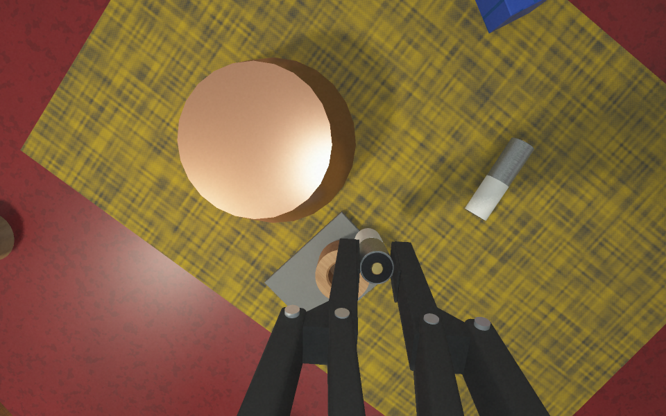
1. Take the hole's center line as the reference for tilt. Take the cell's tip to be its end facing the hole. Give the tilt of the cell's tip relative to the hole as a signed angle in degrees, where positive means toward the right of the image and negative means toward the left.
-2°
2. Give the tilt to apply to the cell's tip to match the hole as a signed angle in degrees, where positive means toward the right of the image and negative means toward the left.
+2°
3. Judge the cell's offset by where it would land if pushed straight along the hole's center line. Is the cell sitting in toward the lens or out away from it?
in
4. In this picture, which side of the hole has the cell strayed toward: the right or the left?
It has strayed toward the right.
